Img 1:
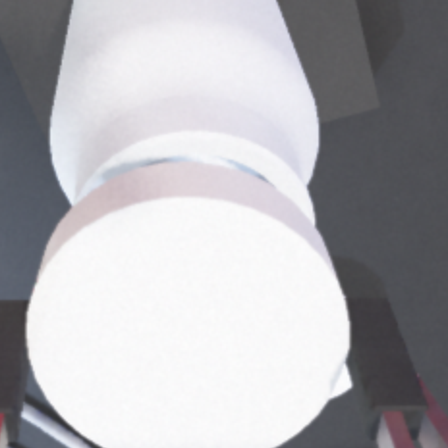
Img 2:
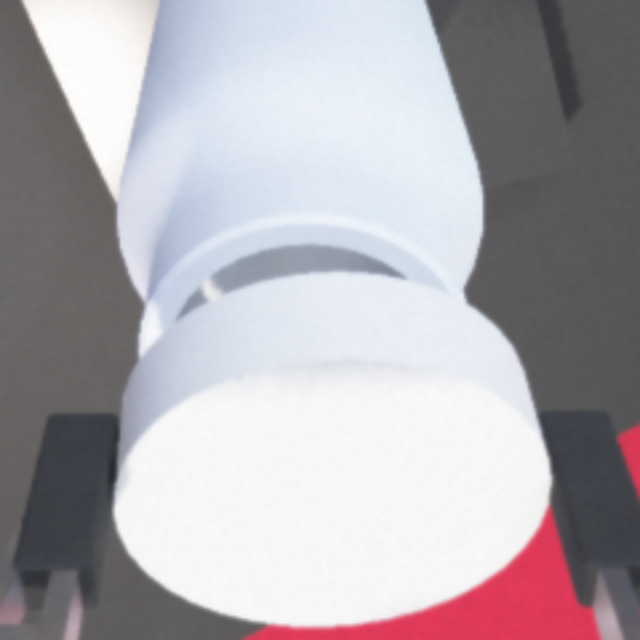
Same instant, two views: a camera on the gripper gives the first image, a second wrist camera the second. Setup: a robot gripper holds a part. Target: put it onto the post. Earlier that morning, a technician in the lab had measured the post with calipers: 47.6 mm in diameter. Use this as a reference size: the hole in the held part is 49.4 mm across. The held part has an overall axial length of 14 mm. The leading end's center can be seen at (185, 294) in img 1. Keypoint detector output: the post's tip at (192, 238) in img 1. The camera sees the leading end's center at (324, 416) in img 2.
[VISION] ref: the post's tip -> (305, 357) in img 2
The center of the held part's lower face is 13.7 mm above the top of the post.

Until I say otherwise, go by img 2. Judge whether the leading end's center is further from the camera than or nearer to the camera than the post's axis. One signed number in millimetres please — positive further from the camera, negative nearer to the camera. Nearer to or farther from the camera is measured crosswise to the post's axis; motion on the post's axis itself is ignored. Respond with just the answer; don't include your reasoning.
-1.5

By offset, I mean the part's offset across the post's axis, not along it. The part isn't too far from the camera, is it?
No, it isn't.

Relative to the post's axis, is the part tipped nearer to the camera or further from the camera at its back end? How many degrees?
9° further

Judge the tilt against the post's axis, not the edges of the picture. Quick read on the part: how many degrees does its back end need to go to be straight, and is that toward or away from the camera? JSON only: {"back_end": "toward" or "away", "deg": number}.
{"back_end": "toward", "deg": 9}

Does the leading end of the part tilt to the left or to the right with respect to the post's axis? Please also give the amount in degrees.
2° left

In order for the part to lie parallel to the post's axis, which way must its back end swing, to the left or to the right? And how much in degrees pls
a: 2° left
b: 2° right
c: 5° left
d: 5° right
a
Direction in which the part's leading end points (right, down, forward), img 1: [0.04, -0.33, 0.94]
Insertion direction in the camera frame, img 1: [0.00, -0.46, 0.89]
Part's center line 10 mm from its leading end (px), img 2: (330, 481)
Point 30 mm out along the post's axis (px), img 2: (313, 523)
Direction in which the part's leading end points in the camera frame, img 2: [-0.04, -0.59, 0.81]
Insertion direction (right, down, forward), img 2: [0.00, -0.46, 0.89]
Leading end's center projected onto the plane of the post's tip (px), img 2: (319, 348)
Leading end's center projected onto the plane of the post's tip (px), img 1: (182, 245)

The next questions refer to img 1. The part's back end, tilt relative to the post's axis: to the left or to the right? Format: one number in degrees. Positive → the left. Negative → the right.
1
